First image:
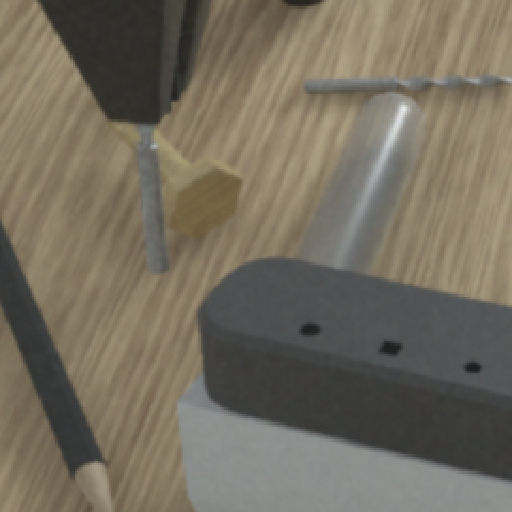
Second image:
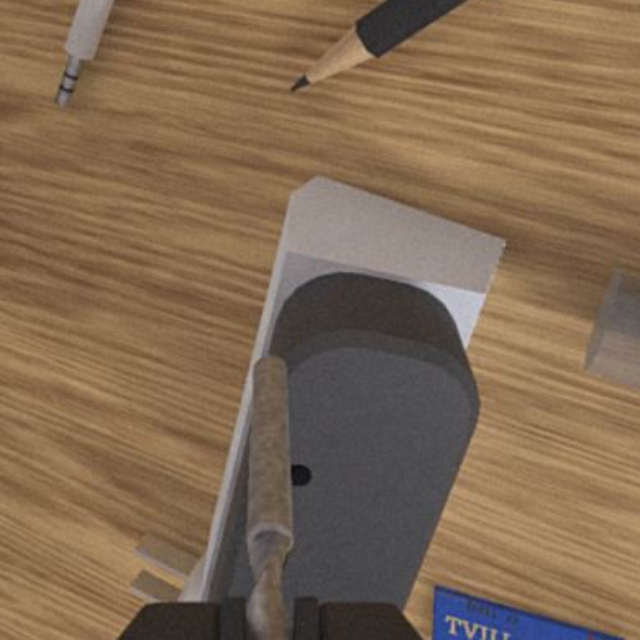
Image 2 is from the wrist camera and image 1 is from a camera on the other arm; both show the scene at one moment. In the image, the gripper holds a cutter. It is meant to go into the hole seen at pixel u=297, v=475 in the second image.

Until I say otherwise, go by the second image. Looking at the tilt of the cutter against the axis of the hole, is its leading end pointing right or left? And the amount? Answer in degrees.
3.2° left
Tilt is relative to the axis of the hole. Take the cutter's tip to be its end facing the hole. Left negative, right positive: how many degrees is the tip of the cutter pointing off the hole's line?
-3.2°
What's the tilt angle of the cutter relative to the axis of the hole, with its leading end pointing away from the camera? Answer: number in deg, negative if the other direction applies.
0.1
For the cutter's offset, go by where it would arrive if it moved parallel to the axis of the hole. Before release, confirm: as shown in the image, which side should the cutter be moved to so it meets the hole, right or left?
Right
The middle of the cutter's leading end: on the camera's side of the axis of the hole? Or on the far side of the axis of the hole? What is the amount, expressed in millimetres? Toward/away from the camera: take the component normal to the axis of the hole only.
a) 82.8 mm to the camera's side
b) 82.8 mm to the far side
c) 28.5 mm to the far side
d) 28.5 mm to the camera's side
d
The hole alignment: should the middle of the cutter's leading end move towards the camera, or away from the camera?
Away
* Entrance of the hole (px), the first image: (309, 329)
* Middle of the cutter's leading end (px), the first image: (158, 269)
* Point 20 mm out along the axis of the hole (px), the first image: (306, 247)
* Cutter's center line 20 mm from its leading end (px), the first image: (149, 178)
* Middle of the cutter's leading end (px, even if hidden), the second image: (269, 368)
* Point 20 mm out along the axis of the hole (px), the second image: (294, 583)
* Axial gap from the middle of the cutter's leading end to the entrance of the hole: 14.1 mm
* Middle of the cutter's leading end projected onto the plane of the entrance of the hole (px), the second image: (275, 310)
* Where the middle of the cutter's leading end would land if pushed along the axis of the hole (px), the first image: (165, 327)
